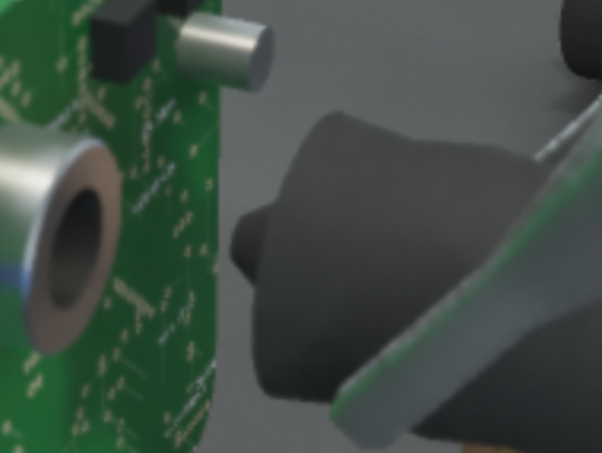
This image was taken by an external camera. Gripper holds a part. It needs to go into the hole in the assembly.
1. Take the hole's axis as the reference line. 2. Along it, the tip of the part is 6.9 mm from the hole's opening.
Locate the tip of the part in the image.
(239, 238)
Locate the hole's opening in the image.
(76, 249)
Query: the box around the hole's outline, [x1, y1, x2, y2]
[48, 187, 103, 310]
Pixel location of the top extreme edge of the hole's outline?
(91, 187)
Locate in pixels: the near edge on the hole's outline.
(52, 243)
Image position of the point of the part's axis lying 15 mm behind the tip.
(430, 284)
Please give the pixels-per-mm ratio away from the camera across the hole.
5.1
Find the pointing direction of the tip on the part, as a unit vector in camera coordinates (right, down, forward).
[-0.85, -0.20, 0.49]
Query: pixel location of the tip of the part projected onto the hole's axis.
(163, 270)
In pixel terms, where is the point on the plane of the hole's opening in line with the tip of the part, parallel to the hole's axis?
(155, 218)
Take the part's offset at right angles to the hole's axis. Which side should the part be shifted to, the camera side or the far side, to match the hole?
The camera side, 14.5 mm.
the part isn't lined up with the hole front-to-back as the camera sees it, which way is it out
back, away from the camera
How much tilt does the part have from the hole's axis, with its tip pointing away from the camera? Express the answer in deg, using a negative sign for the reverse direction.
0
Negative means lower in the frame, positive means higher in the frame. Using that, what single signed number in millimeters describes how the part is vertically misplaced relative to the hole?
+3.6 mm
